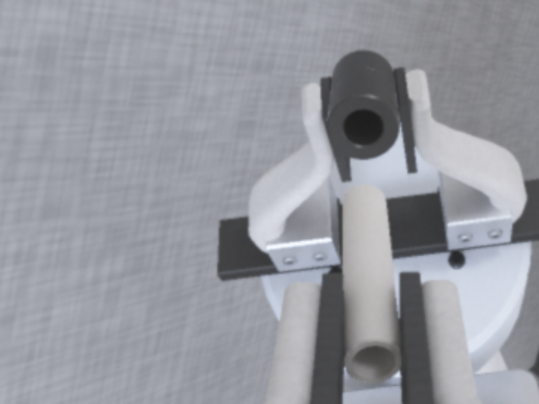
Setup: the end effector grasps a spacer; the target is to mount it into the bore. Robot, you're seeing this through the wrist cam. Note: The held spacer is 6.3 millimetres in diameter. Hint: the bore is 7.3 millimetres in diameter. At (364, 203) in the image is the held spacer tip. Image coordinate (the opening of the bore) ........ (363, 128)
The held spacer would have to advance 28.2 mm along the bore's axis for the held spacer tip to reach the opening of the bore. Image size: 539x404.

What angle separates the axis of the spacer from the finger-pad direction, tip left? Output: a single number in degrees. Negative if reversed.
2.2

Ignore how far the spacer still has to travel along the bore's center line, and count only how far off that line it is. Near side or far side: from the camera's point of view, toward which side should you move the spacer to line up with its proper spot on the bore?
Far side

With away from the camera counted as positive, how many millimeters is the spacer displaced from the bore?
-1.7 mm

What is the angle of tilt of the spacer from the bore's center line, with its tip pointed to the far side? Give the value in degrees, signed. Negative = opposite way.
-1.2

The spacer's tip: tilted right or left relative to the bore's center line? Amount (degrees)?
1.8° left

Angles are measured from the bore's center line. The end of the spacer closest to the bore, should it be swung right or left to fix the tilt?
It should be swung right.

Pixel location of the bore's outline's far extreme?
(363, 146)

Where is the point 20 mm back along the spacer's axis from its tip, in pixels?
(369, 295)

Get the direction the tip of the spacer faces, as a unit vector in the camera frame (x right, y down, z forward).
[-0.08, -0.41, 0.91]

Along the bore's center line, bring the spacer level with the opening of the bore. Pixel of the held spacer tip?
(364, 120)
